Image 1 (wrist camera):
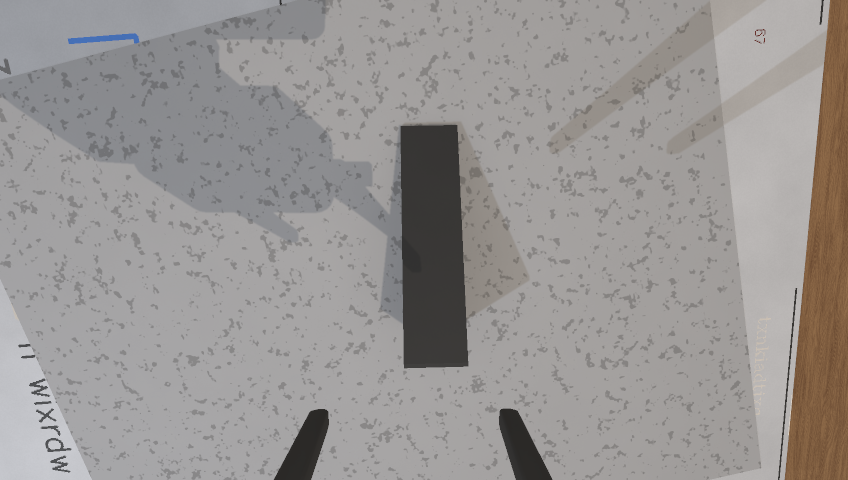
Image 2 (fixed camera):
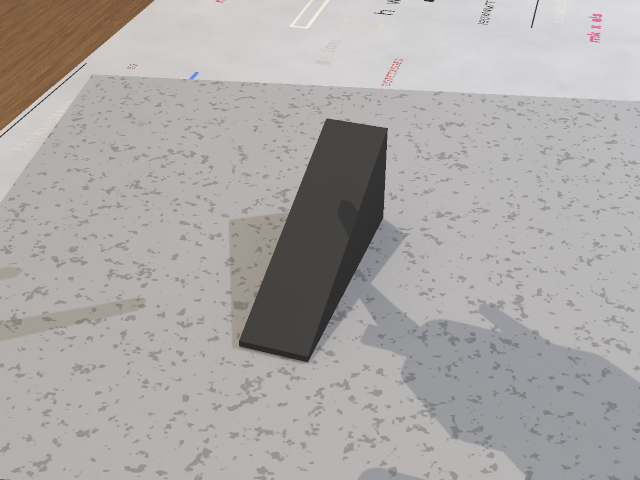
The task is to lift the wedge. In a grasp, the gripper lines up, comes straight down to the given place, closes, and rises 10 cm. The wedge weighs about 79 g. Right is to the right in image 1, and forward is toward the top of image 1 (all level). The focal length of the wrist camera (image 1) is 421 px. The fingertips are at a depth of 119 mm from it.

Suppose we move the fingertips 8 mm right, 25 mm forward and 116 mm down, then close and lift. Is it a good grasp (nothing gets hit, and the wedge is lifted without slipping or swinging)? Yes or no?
Yes
